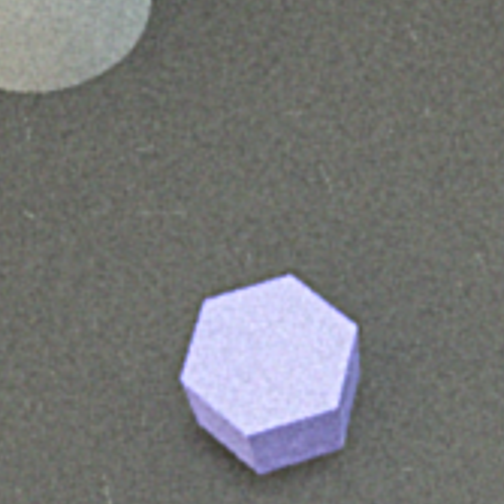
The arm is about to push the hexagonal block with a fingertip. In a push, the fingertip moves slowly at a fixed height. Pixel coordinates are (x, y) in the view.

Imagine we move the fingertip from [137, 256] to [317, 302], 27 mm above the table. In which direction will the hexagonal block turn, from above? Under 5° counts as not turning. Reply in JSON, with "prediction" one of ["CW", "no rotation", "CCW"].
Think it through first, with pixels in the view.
In the view, it goes mostly right.
The center of mass is at [274, 375]. Projected to the push's height, it's at [271, 360].
The push's line passes above the center of mass.
Pushing right, above the center of mass, turns it clockwise.
Answer: {"prediction": "CW"}
